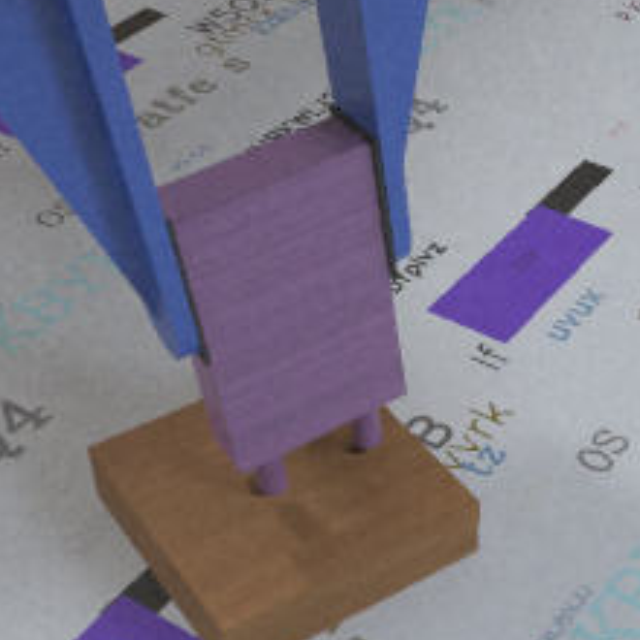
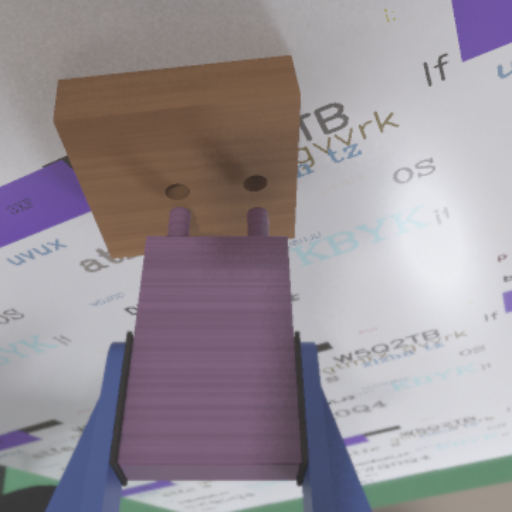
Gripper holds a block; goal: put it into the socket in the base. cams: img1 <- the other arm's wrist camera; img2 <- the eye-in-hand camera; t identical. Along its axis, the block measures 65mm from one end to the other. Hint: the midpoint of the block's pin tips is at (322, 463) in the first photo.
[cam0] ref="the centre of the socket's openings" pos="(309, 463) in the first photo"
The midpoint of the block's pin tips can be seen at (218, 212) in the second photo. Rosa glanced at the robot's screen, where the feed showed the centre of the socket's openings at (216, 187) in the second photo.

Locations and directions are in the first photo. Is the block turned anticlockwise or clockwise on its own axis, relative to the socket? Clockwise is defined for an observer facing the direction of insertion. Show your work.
Across its tip, its midline runs from (262, 493) to (380, 434)
Matched to the socket, that would run from (263, 496) to (378, 432)
So it's rolled about 3° clockwise
=> clockwise
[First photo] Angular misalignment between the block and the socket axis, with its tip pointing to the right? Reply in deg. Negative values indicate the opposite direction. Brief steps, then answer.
Tip at (322, 463)
50 mm back along its center line: (274, 246)
If it were straight, that would be at (308, 241)
The difference has a component of 34.3 px to the left
At about 6.28 px/mm, that's 34.3 / 6.28 = 5.5 mm
Its back end leans asin(5.5 / 50) = 6° that way, so its tip points to the right
=> 6
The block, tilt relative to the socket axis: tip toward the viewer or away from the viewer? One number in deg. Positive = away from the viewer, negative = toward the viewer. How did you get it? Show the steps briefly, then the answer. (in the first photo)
If it were straight, the block would be seen about 45° from end-on
It's seen about 45° from end-on
Its back end leans 45 - 45 = 0°
=> 0
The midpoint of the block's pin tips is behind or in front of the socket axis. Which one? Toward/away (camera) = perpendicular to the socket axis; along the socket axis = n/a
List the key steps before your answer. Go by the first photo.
The first photo: tip at (322, 463), socket at (309, 463)
The second photo: tip at (218, 212), socket at (216, 187)
Let g be the gap along the axis, d the offset away from the first photo's camera, and s the offset to the right in the first photo
s ≈ 2.3 mm
In the first photo it looks -0.3 mm out along the axis: 0.71 g + 0.7 d = -0.3
In the second photo it looks 6.3 mm out along the axis: 0.76 g - 0.58 d + 0.3 s = 6.3
Solving: g = 4.0 mm, d = -4.5 mm
=> in front
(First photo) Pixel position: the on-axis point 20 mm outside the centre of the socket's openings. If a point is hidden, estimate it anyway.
(304, 383)
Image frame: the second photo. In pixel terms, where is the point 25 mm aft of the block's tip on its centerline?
(216, 294)
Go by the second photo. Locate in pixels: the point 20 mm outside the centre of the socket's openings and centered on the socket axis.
(223, 252)
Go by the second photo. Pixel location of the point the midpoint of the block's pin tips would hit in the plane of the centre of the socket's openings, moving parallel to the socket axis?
(217, 200)
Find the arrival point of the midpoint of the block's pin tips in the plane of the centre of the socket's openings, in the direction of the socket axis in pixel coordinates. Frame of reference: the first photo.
(323, 479)
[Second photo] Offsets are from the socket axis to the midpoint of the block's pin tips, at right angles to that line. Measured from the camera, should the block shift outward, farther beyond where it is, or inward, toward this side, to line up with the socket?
Inward
